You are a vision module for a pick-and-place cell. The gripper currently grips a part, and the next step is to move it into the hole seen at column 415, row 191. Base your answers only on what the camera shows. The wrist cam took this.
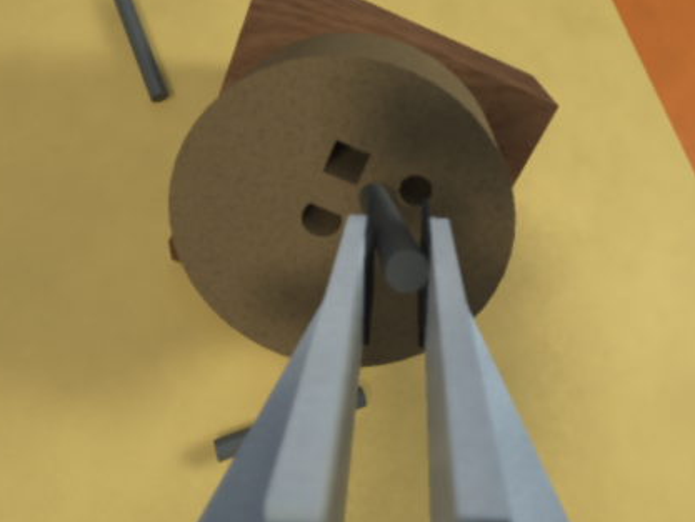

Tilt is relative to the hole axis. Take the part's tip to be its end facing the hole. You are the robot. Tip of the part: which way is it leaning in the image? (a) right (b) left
b
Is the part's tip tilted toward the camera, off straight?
No.
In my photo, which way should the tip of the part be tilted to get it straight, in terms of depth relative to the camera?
Toward the camera
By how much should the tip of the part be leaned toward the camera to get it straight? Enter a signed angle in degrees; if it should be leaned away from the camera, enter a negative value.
13°
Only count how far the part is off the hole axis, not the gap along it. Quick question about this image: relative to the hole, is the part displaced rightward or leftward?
It's displaced leftward.
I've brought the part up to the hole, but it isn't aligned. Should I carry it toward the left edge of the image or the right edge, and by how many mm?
The right edge, 10.8 mm
